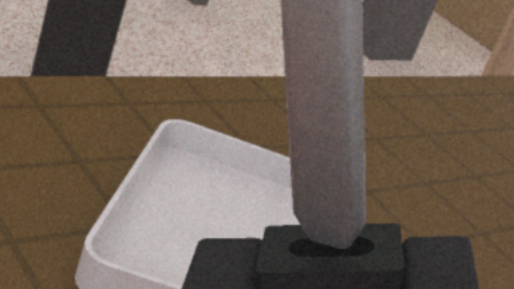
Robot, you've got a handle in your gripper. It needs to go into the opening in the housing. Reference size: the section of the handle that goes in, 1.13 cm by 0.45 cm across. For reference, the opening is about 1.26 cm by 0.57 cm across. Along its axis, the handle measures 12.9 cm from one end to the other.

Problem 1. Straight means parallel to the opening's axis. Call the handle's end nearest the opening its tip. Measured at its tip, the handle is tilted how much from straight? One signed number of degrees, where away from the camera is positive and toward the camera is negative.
+4°

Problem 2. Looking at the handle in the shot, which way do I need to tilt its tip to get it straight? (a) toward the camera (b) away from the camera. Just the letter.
a

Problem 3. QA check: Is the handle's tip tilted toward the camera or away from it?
The tip is tilted 4° away from the camera.

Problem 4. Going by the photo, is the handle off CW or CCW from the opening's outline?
It's off 29° CW.

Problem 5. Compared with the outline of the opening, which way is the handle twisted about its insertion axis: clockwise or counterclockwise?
It's twisted clockwise.

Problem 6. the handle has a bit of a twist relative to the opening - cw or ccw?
cw

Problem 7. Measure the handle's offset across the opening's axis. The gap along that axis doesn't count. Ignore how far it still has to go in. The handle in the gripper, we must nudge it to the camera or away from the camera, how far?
Away from the camera, 2 mm.

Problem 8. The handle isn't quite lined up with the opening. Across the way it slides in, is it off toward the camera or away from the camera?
toward
